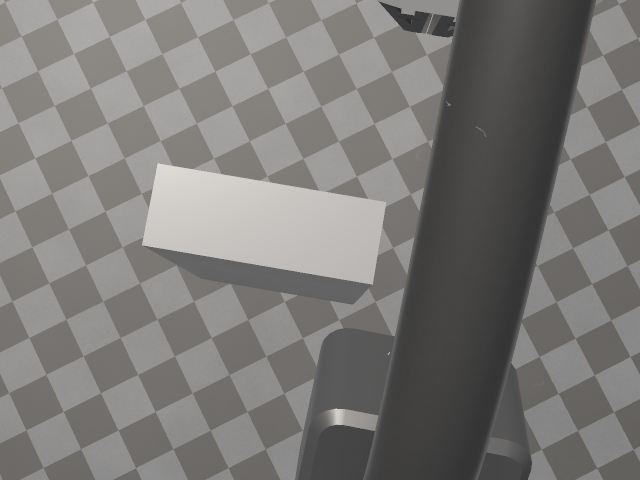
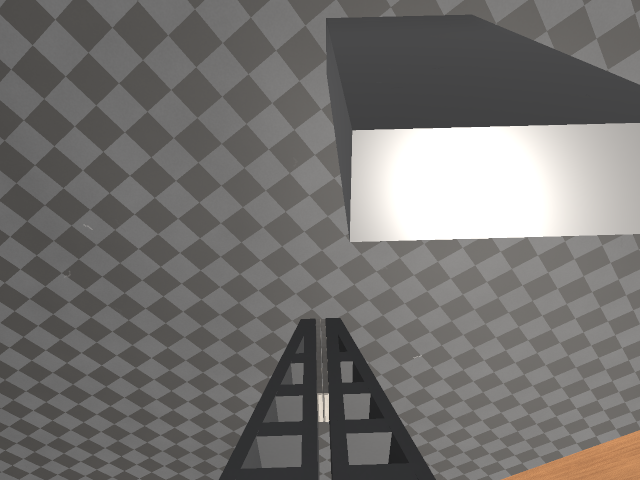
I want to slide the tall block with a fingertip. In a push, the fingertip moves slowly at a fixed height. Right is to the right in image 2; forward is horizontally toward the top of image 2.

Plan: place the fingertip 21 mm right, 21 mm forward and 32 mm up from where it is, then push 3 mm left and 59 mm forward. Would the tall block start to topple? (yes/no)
yes
